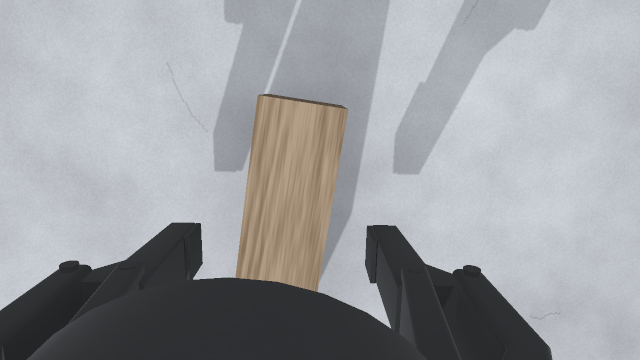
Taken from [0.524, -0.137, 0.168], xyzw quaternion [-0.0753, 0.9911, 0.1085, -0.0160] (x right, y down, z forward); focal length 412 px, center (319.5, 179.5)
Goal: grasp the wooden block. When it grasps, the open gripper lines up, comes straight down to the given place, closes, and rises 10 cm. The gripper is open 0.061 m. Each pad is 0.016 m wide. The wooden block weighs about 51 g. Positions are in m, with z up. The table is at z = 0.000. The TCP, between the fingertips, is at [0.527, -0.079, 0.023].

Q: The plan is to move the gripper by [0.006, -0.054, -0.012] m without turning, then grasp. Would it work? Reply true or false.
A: true
